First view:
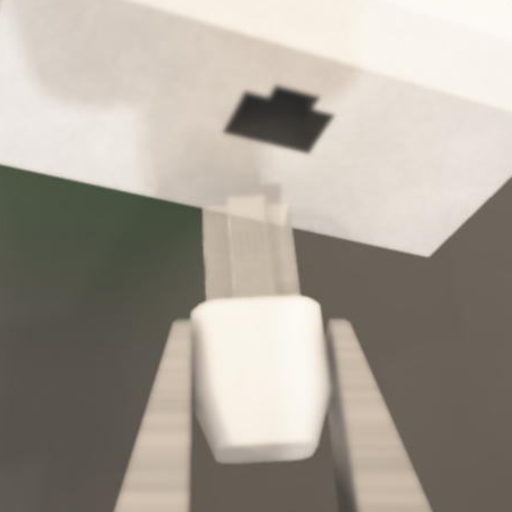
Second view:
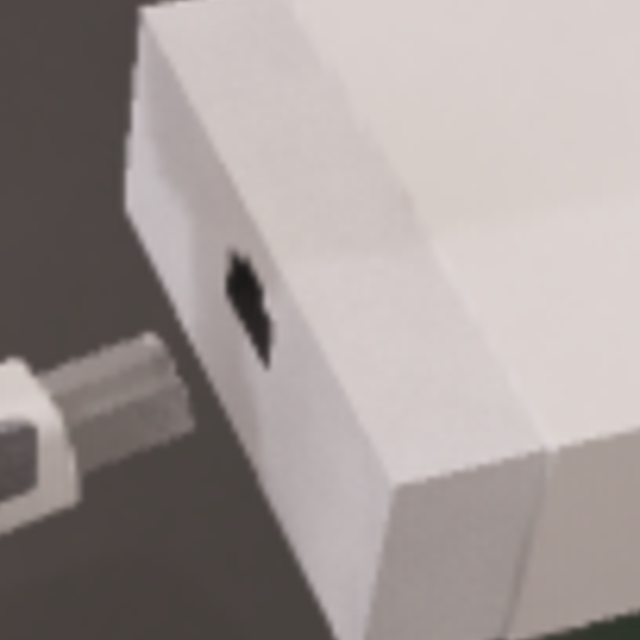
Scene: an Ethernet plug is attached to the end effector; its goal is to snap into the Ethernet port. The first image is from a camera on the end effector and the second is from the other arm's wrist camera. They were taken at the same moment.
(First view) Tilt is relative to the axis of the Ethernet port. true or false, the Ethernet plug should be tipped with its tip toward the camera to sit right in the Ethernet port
false
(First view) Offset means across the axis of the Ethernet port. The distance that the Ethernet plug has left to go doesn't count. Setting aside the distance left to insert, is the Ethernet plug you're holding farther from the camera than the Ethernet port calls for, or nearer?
Farther
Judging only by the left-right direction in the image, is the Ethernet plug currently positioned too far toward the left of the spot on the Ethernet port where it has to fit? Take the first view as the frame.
Yes
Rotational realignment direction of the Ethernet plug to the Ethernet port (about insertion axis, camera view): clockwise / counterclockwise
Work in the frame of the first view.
clockwise
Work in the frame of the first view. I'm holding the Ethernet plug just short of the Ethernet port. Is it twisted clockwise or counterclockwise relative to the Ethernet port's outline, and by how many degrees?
Counterclockwise, 19.9 degrees.
